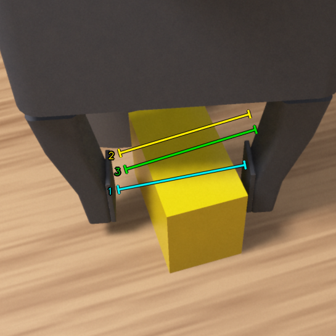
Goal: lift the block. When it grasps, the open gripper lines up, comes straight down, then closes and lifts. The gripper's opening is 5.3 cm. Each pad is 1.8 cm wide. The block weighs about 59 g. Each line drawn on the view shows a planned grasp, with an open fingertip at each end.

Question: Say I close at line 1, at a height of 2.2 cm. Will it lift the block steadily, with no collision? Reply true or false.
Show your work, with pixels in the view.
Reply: Open fingertips: [118, 189] and [244, 164]
Way in: clear.
The fingers overlap it by 1.7 cm from their tips.
Width at the pads: 3.1 cm
Once gripped, the pads press on it head-on.
Weight: about 59 g
Center of mass: [185, 183], 0.2 cm horizontally from the middle of where it's gripped
The pads can hold that.
Answer: true
